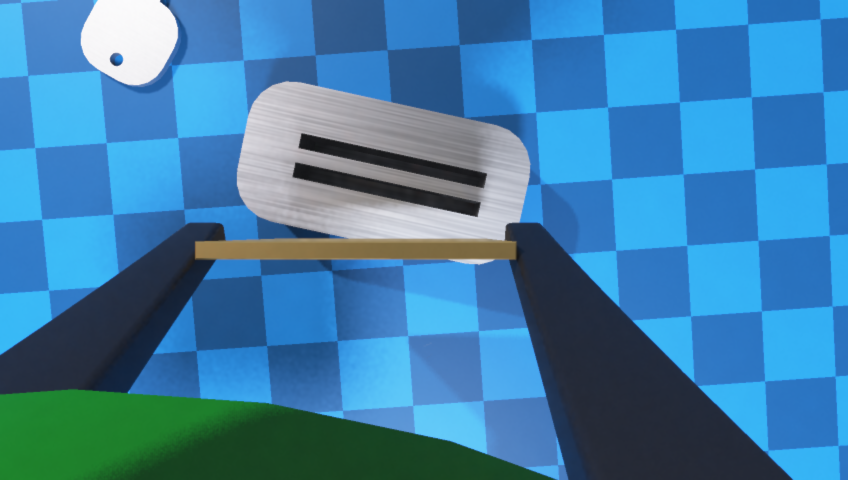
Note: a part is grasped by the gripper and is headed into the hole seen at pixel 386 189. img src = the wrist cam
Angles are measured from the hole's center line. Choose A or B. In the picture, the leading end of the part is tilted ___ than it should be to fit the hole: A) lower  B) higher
A
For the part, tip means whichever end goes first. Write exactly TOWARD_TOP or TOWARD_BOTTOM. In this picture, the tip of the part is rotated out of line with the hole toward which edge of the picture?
TOWARD_BOTTOM
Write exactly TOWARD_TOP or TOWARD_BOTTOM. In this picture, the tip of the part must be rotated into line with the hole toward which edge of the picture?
TOWARD_TOP
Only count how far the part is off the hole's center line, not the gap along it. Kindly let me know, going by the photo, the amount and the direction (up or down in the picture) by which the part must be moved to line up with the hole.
Up, 13 mm
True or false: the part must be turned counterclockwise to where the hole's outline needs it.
False
